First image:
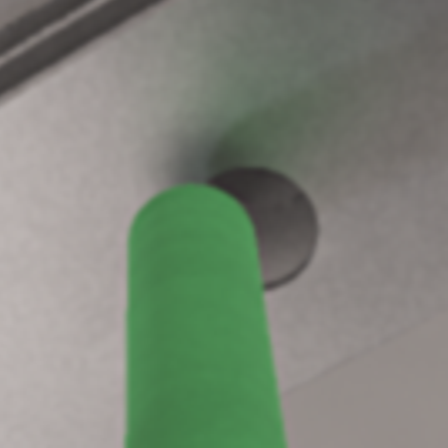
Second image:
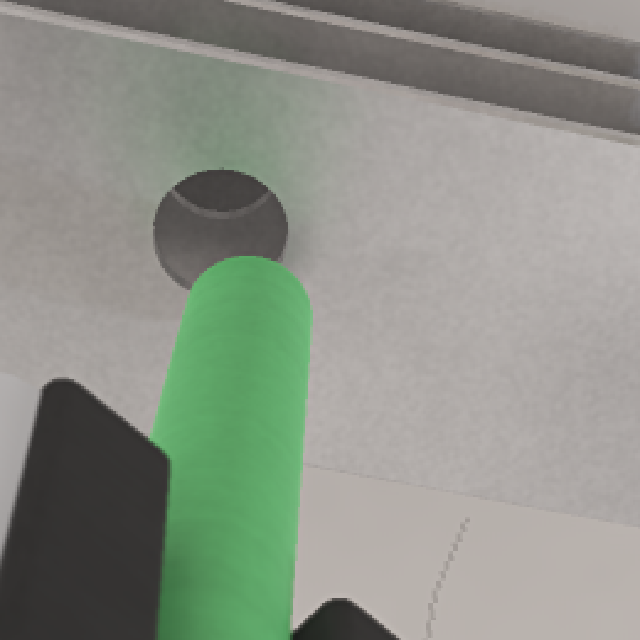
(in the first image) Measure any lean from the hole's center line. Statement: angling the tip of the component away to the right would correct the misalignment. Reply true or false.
true

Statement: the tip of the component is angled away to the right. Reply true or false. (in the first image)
false

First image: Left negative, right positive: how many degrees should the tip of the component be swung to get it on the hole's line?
6°

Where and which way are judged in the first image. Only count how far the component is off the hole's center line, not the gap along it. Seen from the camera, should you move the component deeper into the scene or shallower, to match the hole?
Deeper

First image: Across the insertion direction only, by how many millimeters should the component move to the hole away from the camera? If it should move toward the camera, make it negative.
+0.9 mm

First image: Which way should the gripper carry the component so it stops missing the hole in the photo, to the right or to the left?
It should carry it to the right.

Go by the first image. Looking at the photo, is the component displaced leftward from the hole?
Yes

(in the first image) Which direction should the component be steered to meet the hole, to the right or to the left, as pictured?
It should be steered to the right.
